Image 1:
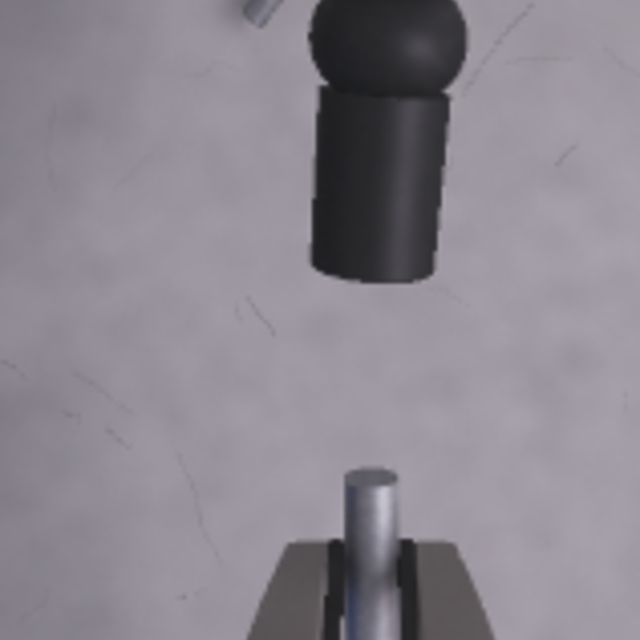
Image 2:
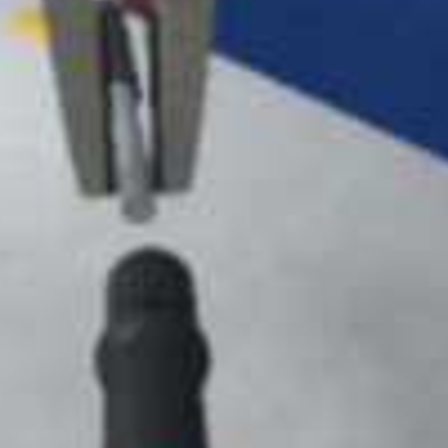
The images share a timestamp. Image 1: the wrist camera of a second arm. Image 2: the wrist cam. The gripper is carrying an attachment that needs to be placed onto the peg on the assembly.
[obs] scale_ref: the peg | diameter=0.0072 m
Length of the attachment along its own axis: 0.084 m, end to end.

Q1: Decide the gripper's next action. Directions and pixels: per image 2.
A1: Tilt the attachment's tail end 3° right and 5° farther from the camera, pivoting on its leading end. Move the attachment 2.2 mm closer to the camera. Then slide it straight on.
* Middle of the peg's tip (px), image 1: (371, 477)
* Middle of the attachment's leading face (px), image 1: (372, 267)
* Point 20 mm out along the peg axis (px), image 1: (371, 327)
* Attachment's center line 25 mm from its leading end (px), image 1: (387, 53)
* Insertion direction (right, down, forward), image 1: [0.00, 0.95, 0.32]
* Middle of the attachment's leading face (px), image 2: (150, 287)
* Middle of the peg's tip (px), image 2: (139, 208)
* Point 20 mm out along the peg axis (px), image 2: (147, 256)
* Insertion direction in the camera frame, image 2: [-0.10, -0.54, 0.83]
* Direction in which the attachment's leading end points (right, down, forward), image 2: [-0.04, -0.48, 0.88]
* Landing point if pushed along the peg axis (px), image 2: (138, 219)
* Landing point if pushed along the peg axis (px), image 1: (372, 471)
